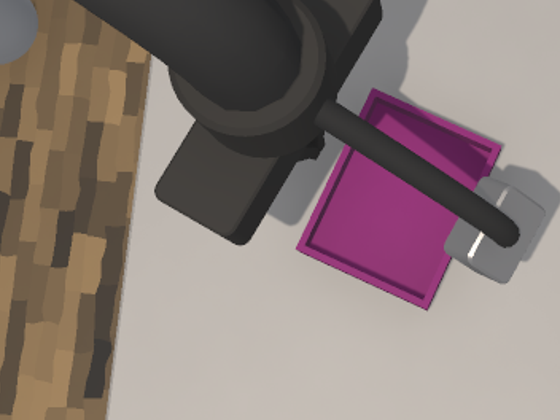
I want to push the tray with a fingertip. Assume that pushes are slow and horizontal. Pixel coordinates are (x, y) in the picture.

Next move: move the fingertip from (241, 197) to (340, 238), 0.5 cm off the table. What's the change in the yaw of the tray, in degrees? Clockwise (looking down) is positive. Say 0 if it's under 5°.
-18
